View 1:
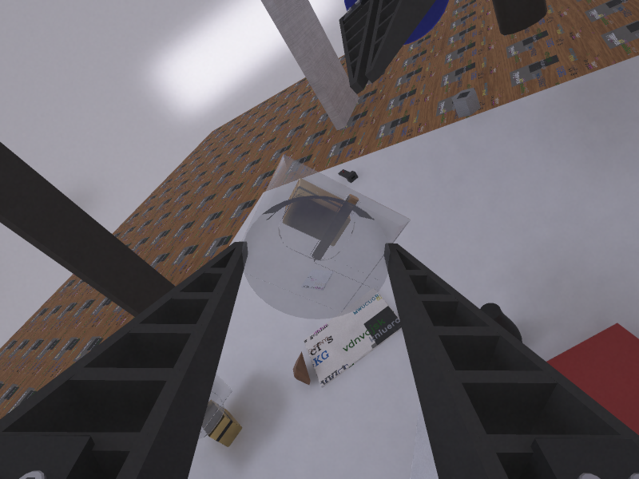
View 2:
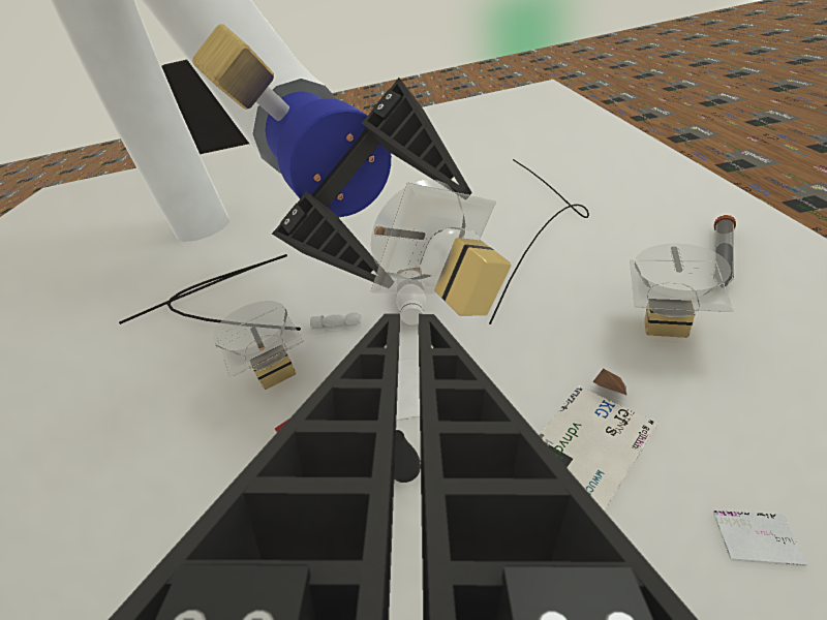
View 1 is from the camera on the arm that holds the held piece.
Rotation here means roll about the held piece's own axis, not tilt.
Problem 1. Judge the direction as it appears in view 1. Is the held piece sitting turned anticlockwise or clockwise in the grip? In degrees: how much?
clockwise, 27 deg
